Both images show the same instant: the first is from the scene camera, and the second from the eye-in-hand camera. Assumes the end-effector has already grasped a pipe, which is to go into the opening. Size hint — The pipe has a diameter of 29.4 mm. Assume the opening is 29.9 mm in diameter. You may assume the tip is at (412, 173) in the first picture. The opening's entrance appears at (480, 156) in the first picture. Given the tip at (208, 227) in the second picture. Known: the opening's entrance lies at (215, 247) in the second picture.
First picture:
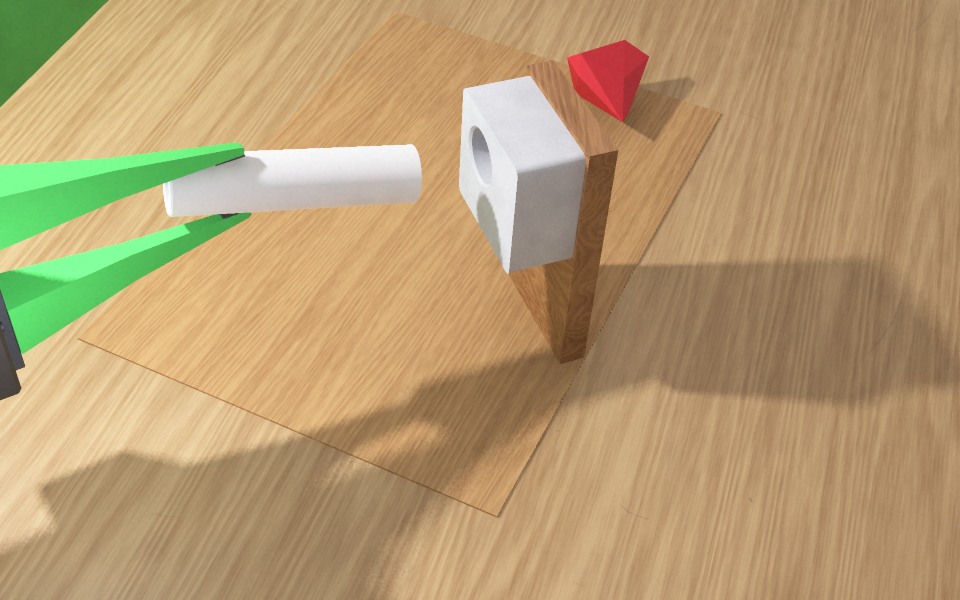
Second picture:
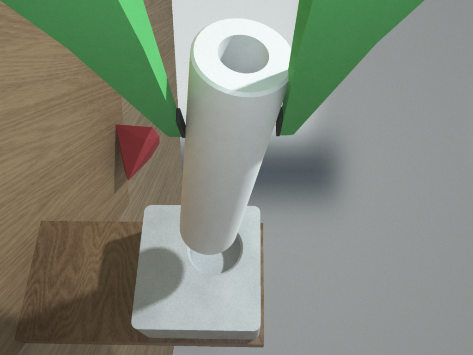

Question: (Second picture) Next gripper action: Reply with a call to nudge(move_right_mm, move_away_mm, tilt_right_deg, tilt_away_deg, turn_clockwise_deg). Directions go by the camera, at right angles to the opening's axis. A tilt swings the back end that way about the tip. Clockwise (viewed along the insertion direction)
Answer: nudge(0.9, 0.8, -9, -1, 0)
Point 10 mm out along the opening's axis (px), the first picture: (461, 160)
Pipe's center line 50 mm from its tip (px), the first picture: (315, 178)
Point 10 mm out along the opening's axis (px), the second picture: (213, 242)
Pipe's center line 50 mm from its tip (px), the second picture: (218, 179)
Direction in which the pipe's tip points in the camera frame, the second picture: [-0.13, 0.49, 0.86]
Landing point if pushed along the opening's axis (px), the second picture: (213, 249)
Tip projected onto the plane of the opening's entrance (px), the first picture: (480, 159)
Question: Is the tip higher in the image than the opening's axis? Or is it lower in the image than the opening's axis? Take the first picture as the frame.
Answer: Lower
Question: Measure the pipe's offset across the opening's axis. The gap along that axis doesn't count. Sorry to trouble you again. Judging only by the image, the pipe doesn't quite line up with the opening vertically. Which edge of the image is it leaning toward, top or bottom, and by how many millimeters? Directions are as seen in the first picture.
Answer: Bottom, 1.2 mm
